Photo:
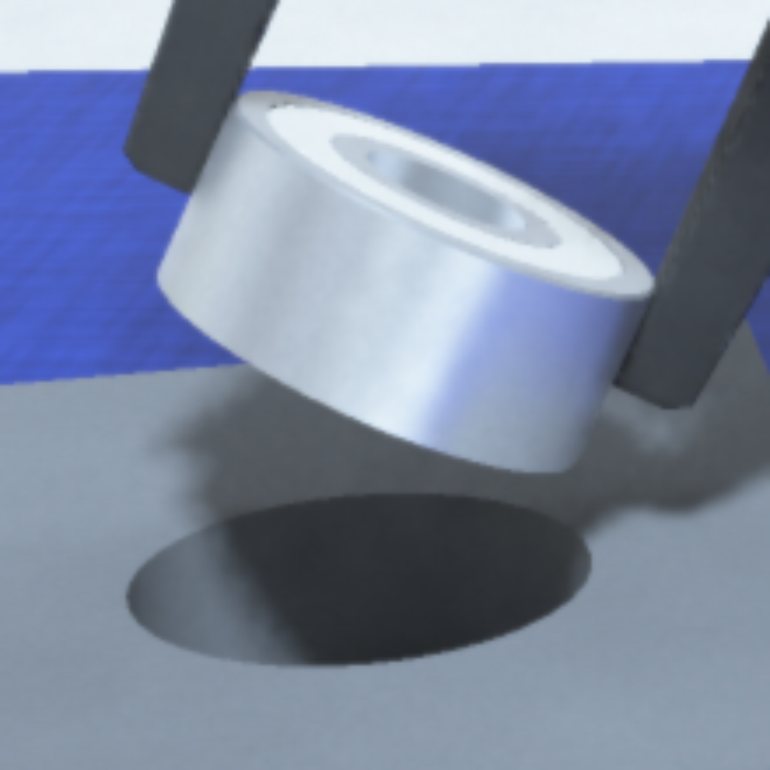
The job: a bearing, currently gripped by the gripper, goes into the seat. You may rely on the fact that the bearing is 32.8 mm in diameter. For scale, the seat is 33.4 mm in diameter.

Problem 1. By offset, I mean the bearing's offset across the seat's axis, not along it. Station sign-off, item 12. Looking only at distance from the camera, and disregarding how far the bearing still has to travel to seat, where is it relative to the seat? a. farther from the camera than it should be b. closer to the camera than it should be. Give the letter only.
a

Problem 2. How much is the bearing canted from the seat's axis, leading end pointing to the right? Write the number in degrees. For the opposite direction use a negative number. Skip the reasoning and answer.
-28

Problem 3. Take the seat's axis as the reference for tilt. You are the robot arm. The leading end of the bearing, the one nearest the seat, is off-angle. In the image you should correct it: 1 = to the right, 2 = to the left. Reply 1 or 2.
1

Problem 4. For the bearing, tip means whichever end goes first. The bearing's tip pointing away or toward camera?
toward

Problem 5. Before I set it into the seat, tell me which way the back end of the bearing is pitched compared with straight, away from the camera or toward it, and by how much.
Away from the camera by 3°

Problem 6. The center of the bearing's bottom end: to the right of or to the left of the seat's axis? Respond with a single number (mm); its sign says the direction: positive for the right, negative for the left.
1.8

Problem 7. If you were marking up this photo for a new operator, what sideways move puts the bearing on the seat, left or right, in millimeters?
Left, 1.8 mm
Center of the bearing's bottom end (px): (368, 363)
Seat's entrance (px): (359, 575)
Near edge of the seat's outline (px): (365, 664)
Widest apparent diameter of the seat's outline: 466 px
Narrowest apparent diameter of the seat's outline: 169 px
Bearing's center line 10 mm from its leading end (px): (424, 237)
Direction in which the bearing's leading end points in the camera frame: [-0.40, 0.91, 0.10]
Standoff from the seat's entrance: 15.1 mm
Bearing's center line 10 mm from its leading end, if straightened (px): (357, 228)
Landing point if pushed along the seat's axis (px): (384, 563)
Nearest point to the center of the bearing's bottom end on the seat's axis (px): (343, 373)
